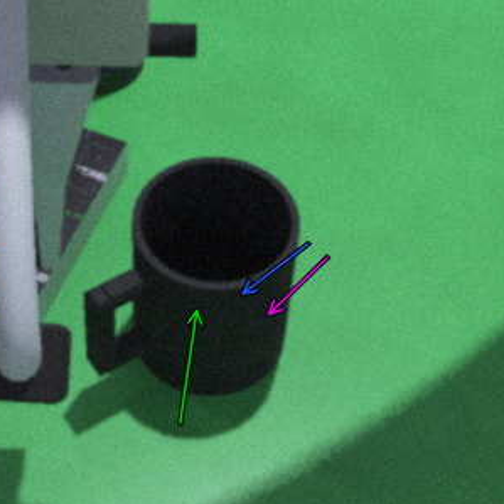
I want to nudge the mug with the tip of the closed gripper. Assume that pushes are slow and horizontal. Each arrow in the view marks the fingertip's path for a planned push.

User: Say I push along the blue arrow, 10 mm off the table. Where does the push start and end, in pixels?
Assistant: From [308, 243] to [243, 293]

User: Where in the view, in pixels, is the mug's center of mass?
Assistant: [200, 291]

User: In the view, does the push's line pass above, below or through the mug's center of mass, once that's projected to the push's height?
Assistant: Through it

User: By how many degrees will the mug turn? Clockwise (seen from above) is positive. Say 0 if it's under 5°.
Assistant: 0
